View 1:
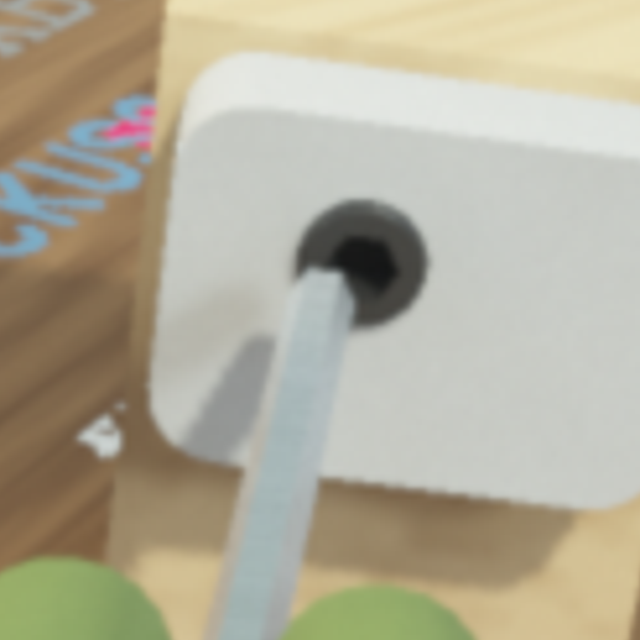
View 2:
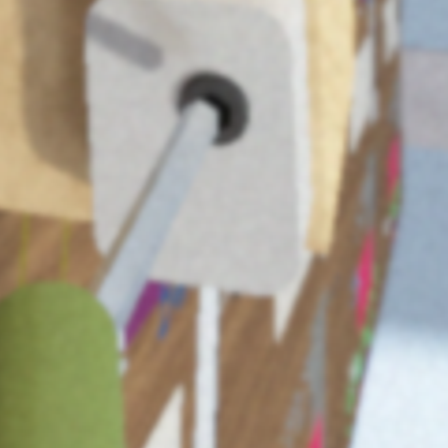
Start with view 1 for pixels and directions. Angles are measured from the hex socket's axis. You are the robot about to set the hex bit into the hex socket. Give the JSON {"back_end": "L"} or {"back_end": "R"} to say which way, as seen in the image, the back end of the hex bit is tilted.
{"back_end": "L"}
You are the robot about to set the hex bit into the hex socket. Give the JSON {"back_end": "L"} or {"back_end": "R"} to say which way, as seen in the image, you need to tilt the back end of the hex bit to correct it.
{"back_end": "R"}
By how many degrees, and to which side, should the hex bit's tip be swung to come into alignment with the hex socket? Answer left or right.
5 degrees, left
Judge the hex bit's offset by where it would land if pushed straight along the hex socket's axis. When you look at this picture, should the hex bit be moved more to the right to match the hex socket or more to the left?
right
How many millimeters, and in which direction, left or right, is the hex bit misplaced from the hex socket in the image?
2.5 mm, left
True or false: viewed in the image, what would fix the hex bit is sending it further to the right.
True
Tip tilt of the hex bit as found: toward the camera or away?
As found, the tip is tilted 3° toward the camera.
